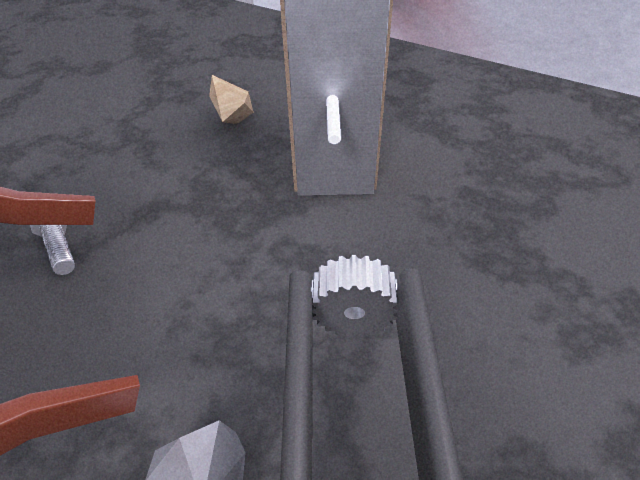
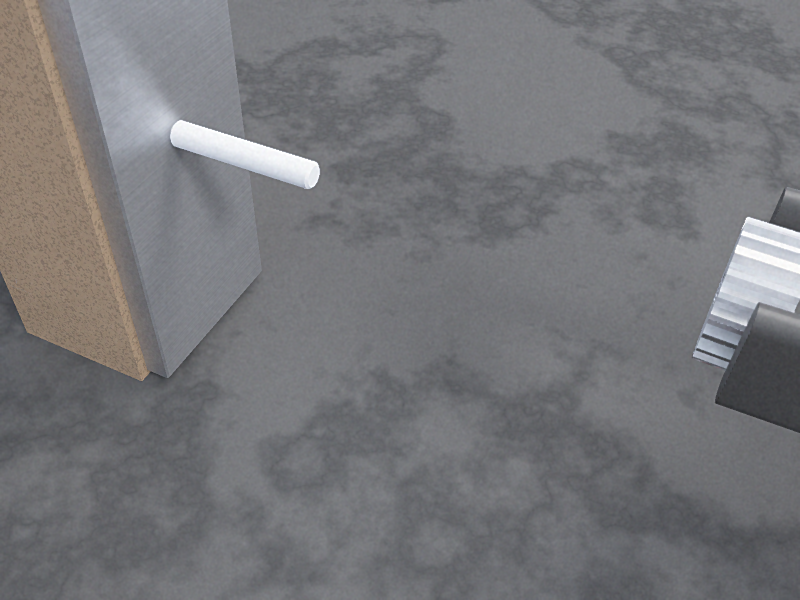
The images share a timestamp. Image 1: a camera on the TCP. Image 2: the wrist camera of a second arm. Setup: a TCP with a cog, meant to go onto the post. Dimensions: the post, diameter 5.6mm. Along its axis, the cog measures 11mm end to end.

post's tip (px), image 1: (334, 139)
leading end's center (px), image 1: (354, 282)
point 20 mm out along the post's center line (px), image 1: (335, 168)
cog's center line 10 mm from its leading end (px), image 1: (354, 309)
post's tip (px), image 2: (314, 176)
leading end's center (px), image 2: (719, 288)
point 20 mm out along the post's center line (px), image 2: (404, 205)
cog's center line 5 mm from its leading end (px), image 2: (748, 298)
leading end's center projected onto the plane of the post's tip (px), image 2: (323, 165)
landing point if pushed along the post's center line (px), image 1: (343, 138)
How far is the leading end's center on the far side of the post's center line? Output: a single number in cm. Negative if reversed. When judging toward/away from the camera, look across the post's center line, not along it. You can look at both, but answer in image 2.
0.3
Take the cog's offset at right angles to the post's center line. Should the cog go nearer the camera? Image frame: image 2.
Yes
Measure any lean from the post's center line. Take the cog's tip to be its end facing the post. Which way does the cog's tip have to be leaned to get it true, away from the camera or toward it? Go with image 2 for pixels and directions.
Toward
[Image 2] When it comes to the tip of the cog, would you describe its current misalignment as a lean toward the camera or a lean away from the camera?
Away
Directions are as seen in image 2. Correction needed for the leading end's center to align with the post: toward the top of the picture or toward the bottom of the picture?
down
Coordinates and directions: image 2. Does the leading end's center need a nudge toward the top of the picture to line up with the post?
no
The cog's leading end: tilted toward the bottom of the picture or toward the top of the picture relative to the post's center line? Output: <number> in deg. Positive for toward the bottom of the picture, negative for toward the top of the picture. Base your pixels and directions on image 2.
-1.6
